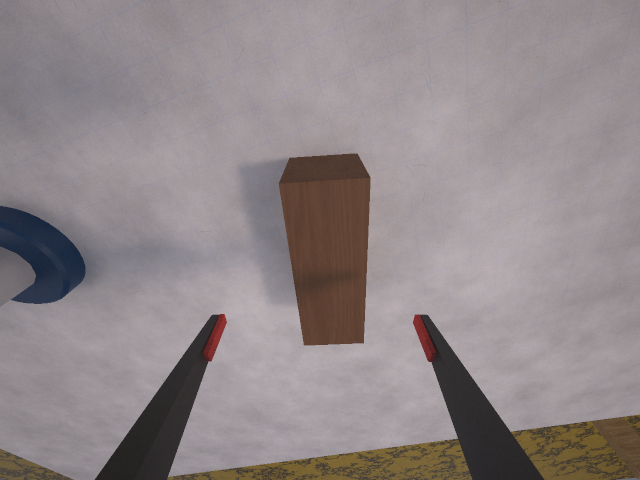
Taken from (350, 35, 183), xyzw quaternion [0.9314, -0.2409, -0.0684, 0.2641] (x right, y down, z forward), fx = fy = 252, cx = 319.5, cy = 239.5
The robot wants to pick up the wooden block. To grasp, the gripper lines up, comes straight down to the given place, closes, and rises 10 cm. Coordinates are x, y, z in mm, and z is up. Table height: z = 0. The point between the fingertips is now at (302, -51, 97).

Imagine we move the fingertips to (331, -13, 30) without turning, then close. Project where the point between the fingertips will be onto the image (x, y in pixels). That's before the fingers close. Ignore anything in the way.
(331, 181)

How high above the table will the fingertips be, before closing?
30 mm

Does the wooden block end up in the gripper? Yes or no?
Yes
